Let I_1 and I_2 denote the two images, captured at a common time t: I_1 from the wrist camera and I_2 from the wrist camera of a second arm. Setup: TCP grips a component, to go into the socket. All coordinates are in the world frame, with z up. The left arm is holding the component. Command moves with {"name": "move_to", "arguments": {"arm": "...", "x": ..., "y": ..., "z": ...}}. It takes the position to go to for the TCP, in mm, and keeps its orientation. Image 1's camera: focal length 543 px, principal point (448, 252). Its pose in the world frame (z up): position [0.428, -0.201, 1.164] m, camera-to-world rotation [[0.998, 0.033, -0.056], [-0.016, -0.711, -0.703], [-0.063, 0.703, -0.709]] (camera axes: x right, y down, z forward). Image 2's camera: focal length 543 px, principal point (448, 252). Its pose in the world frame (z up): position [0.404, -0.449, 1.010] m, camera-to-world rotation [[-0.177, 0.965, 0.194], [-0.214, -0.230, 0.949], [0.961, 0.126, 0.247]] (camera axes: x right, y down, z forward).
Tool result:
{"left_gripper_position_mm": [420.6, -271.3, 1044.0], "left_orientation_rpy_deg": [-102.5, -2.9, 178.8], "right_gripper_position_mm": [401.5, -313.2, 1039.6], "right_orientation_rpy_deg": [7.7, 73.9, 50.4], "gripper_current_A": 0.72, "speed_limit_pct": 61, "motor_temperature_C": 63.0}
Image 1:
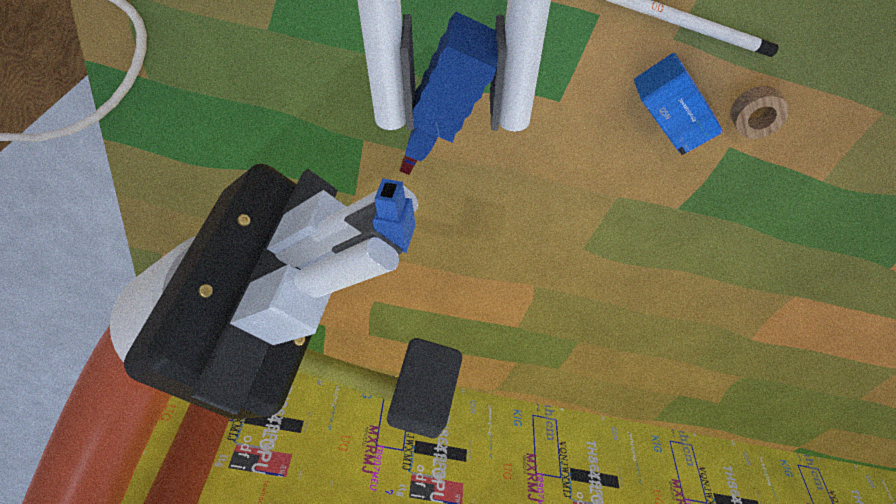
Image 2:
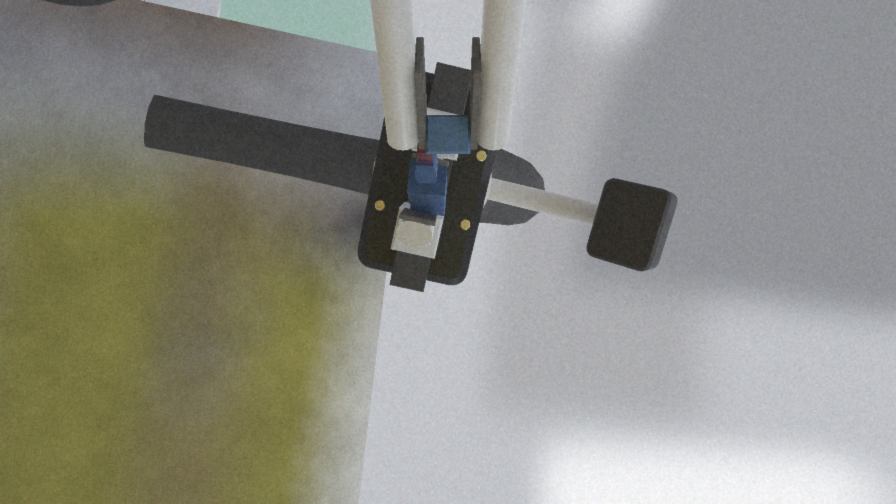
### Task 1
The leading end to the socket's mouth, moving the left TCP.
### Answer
{"name": "move_to", "arguments": {"arm": "left", "x": 416.0, "y": -275.7, "z": 1049.1}}
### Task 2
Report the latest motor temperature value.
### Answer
63.0 C
